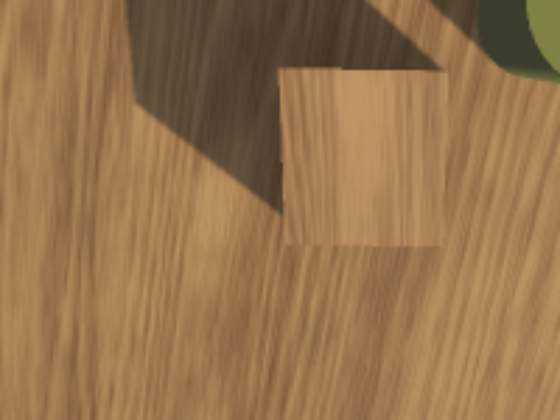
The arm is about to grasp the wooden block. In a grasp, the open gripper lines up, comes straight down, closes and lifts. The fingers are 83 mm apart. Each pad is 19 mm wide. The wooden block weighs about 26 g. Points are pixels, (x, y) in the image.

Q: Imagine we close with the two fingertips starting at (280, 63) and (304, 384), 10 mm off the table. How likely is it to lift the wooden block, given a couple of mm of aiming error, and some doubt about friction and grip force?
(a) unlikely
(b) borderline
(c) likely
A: b
